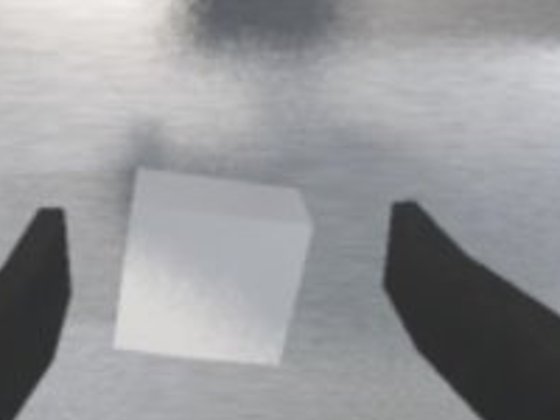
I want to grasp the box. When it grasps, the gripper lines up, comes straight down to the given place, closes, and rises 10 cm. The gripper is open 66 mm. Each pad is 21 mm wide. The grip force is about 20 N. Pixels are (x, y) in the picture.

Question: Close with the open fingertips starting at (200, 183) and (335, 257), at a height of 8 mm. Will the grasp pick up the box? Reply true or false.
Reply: false
